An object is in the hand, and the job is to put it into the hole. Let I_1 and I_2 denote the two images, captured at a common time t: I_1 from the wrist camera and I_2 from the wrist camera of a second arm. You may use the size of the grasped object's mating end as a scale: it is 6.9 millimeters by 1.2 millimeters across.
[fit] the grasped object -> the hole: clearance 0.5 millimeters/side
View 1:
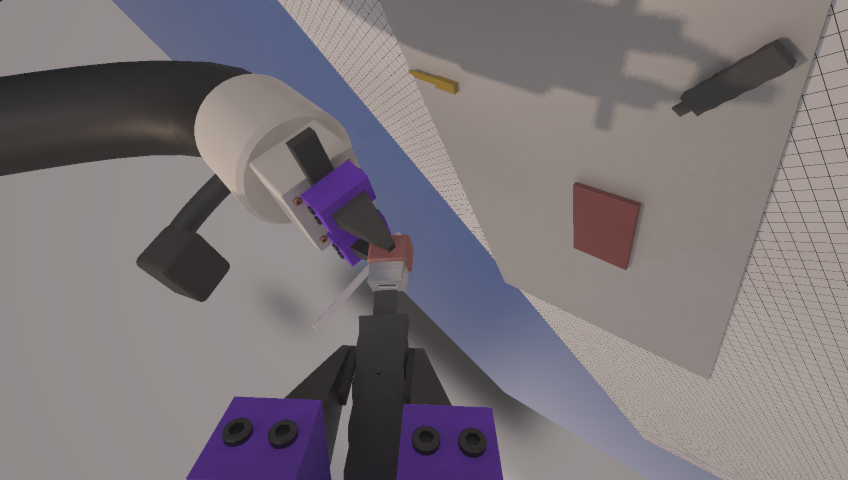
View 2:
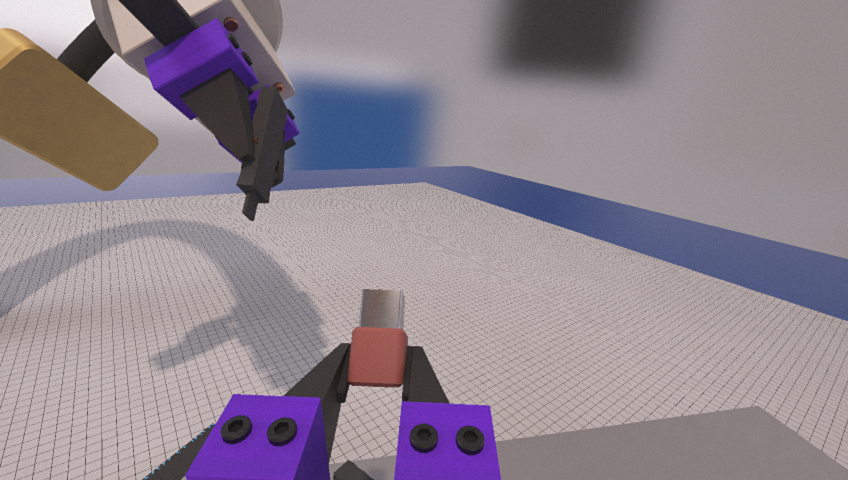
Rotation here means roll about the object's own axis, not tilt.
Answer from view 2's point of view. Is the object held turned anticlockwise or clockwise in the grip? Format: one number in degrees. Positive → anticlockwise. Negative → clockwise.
-8
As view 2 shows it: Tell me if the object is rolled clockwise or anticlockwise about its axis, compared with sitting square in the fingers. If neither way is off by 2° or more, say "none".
Clockwise
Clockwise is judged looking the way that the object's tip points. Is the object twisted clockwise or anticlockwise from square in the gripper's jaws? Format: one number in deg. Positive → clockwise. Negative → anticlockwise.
-8
